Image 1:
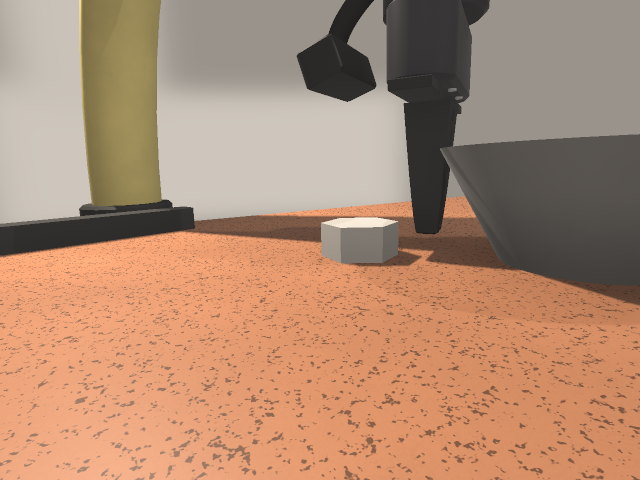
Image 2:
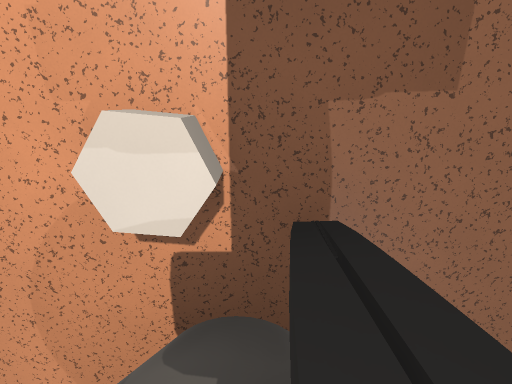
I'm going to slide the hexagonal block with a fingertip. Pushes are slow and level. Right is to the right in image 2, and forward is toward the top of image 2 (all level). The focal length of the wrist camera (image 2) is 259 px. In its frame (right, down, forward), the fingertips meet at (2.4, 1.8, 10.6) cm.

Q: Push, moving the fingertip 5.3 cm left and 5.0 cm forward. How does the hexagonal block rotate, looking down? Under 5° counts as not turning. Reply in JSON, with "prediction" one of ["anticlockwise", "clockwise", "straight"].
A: {"prediction": "anticlockwise"}
